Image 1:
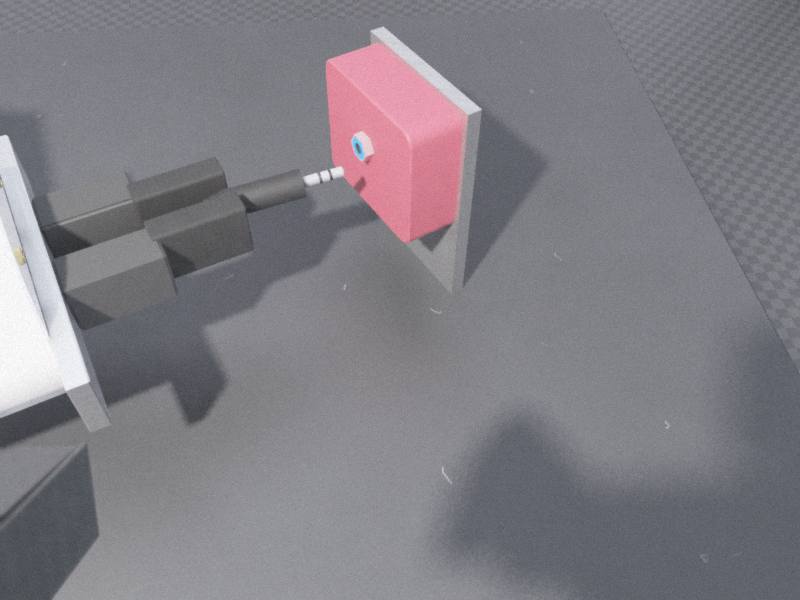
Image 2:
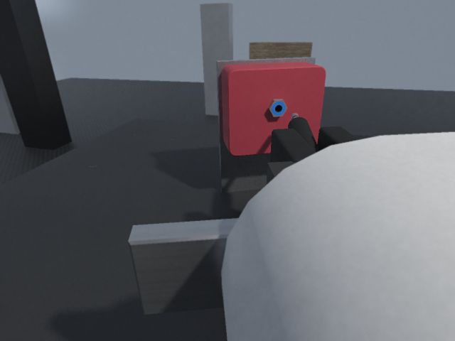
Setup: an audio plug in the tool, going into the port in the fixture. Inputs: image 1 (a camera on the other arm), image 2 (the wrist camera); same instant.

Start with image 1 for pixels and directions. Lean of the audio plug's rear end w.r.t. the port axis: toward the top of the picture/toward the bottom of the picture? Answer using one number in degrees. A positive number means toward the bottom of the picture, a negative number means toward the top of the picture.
-6
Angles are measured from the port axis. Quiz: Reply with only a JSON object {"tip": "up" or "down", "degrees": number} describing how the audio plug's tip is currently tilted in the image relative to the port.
{"tip": "down", "degrees": 6}
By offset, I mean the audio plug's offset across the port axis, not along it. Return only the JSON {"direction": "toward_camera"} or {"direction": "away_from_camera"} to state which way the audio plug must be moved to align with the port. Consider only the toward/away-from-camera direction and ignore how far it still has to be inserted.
{"direction": "away_from_camera"}
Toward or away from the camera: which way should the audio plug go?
Away from the camera
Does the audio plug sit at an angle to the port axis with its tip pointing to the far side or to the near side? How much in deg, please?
14° to the near side
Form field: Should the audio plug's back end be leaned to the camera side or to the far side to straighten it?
The back end should be leaned 14° to the camera side.
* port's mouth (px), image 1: (358, 148)
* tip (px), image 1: (343, 171)
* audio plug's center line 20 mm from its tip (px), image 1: (284, 187)
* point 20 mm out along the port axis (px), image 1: (305, 169)
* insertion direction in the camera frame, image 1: [0.84, -0.41, 0.36]
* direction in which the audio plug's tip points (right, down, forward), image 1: [0.94, -0.29, 0.15]
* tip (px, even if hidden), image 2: (294, 115)
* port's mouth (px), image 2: (278, 108)
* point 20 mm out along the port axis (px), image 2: (292, 119)
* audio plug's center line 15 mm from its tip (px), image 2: (298, 127)
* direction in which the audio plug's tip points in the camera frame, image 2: [0.07, -0.51, 0.85]
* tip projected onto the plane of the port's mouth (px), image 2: (288, 111)
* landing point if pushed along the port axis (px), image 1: (367, 161)
